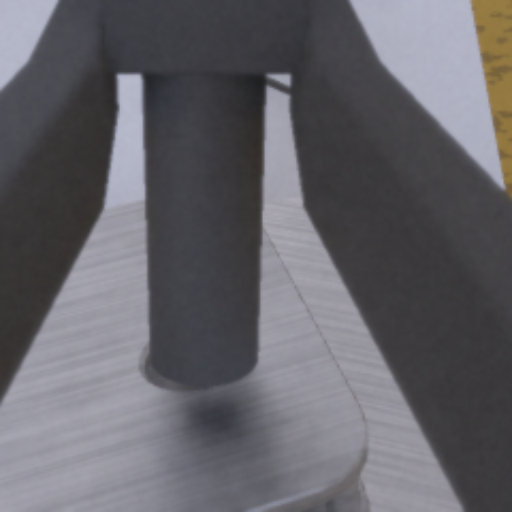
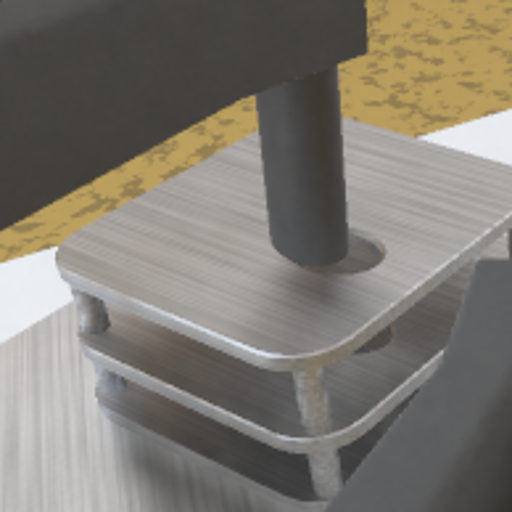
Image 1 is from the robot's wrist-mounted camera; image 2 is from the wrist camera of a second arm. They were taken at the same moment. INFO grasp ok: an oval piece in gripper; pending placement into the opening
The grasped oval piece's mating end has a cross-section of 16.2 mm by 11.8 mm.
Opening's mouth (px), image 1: (198, 352)
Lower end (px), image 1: (204, 356)
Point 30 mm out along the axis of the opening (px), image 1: (178, 198)
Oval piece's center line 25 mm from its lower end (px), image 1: (204, 220)
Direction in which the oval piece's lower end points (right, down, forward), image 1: [0.00, 0.90, 0.43]
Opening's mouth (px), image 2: (336, 250)
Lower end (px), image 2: (309, 240)
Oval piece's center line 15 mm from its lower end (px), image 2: (303, 164)
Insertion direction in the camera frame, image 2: [0.03, 0.83, 0.55]
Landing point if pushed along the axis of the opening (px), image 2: (313, 264)
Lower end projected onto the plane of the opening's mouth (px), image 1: (207, 379)

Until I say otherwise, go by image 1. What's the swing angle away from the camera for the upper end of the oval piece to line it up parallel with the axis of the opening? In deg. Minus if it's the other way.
-1

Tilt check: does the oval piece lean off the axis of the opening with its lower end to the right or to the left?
Left

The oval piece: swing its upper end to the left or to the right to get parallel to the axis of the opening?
Left

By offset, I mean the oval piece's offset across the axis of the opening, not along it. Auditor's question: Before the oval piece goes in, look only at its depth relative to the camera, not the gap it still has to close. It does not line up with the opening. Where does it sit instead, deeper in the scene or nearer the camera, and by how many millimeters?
Nearer the camera, 5.6 mm

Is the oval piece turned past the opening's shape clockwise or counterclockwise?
clockwise

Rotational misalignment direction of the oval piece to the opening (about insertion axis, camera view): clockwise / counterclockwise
clockwise

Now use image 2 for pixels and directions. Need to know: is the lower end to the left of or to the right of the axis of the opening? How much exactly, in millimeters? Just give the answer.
4.2 mm left

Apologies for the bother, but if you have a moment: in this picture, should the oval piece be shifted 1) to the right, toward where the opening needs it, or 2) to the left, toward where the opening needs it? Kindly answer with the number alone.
1
